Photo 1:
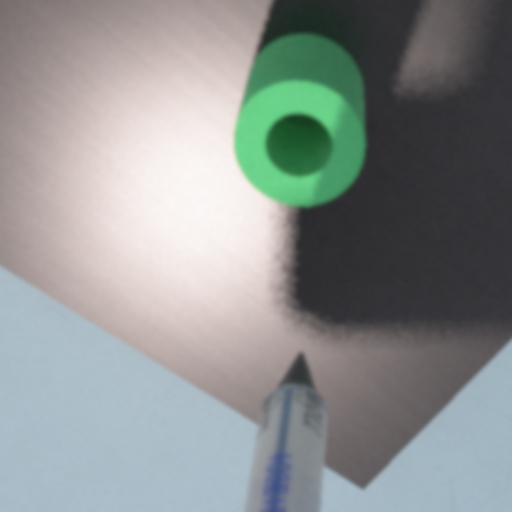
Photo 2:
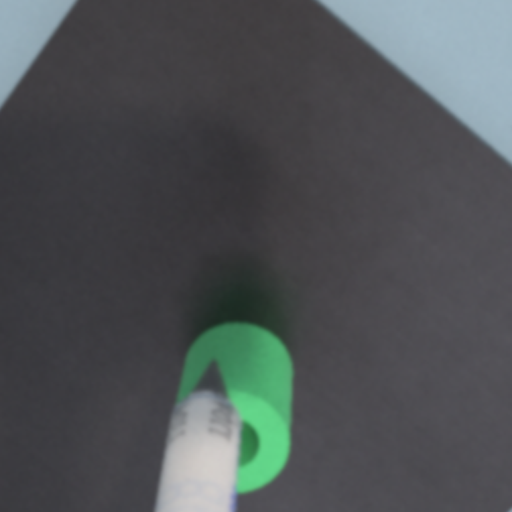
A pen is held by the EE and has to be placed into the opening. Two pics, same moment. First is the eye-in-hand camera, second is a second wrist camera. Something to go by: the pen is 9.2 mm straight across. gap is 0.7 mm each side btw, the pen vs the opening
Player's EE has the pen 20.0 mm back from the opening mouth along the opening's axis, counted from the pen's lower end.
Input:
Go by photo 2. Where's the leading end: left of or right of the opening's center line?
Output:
left

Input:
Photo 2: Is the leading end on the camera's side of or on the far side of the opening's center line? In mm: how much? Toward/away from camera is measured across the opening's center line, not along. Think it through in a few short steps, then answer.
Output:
Photo 2: leading end at (213, 361), opening at (229, 443)
Photo 1: leading end at (301, 354), opening at (298, 145)
Let g be the gap along the axis, d the offset away from photo 2's camera, and s the offset to the right in photo 2
s ≈ -4.3 mm
In photo 2 it looks -11.5 mm out along the axis: 0.52 g + 0.85 d + 0.02 s = -11.5
In photo 1 it looks 31.1 mm out along the axis: 0.35 g - 0.94 d - 0.01 s = 31.1
Solving: g = 19.9 mm, d = -25.6 mm
Answer: camera's side, 25.6 mm

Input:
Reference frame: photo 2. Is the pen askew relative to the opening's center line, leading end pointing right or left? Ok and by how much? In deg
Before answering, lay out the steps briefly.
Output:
Leading end at (213, 361)
30 mm back along its center line: (199, 479)
If it were straight, that would be at (194, 473)
The difference has a component of 5.7 px right
At about 8.16 px/mm, that's 5.7 / 8.16 = 0.7 mm
Its rear end leans asin(0.7 / 30) = 1° that way, so its leading end points left
Answer: left, 1 degree

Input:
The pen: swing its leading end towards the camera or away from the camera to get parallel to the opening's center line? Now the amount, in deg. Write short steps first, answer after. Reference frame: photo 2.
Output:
Leading end at (213, 361)
30 mm back along its center line: (199, 479)
If it were straight, that would be at (194, 473)
The difference has a component of 5.4 px away from the camera
At about 6.83 px/mm, that's 5.4 / 6.83 = 0.8 mm
Its rear end leans asin(0.8 / 30) = 2° that way, so its leading end points towards the camera
Answer: away, 2 degrees
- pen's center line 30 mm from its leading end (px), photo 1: (287, 469)
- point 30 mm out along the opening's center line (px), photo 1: (289, 225)
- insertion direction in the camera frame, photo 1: [-0.05, -0.51, 0.86]
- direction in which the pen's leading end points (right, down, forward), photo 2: [-0.03, -0.48, 0.88]
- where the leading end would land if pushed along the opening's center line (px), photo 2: (223, 304)
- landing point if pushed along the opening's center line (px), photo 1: (305, 293)

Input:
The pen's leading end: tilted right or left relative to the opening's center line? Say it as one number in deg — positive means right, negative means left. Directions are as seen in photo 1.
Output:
1
